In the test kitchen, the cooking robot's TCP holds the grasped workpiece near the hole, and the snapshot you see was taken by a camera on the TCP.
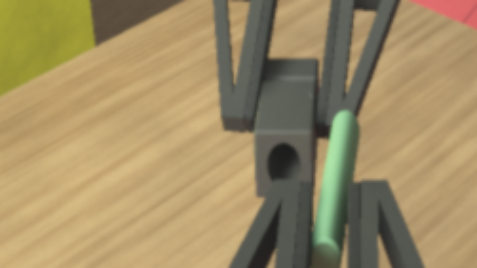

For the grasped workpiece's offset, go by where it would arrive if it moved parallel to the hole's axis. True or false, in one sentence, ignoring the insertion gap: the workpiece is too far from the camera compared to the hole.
False, it is not too far from the camera.
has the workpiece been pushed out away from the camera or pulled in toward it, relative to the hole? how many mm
pulled in toward the camera, 8 mm
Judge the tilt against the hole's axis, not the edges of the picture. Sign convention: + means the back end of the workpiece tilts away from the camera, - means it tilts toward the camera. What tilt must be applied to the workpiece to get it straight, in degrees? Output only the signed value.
-3.8
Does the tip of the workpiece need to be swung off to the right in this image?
No.
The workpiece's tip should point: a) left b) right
a
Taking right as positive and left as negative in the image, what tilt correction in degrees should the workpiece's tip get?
-4.8°
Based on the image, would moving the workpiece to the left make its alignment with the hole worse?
No
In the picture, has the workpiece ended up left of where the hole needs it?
No
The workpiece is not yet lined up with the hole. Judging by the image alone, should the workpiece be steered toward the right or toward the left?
Toward the left
